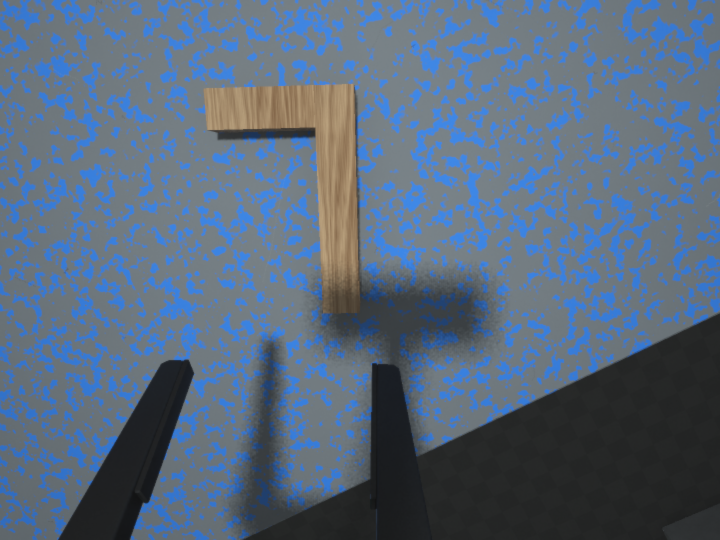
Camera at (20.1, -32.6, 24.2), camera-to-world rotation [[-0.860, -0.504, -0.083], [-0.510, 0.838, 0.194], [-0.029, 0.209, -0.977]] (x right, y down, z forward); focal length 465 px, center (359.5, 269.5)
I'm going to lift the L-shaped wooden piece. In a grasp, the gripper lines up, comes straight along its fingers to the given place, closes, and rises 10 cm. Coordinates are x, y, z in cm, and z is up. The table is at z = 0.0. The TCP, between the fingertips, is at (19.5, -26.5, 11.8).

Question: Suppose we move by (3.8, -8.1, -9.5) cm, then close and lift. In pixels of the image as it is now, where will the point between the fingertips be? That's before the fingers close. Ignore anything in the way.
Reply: (335, 93)

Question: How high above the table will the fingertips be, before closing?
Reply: 2.3 cm

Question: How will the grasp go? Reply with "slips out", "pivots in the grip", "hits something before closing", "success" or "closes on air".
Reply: closes on air

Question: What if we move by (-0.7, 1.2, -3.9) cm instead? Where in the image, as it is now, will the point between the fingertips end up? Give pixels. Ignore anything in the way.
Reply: (303, 359)

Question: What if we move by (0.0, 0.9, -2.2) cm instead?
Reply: (281, 362)

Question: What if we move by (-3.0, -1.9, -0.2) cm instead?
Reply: (403, 363)

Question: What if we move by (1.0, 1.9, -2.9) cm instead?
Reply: (247, 362)

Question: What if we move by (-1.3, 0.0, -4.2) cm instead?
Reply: (333, 339)

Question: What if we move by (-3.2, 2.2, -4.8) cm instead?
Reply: (348, 399)

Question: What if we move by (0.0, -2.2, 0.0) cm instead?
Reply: (319, 304)
